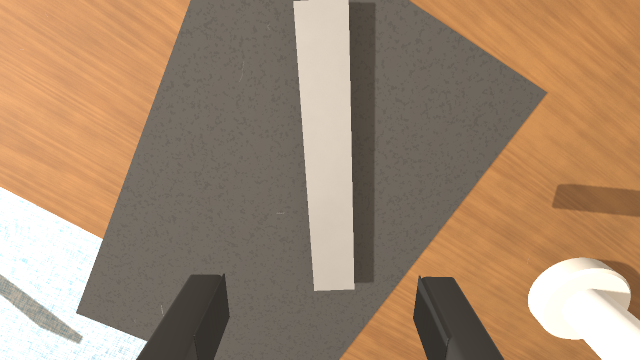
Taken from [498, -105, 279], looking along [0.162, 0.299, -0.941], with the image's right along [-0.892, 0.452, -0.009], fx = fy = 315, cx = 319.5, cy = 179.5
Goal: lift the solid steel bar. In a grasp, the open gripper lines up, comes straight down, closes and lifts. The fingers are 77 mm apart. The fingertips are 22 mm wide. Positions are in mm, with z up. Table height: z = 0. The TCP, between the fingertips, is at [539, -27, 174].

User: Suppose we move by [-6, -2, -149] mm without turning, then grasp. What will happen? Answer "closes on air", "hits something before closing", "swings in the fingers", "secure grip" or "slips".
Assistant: closes on air

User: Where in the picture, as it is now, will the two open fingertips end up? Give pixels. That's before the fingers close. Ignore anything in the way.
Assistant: [282, 171] and [373, 172]
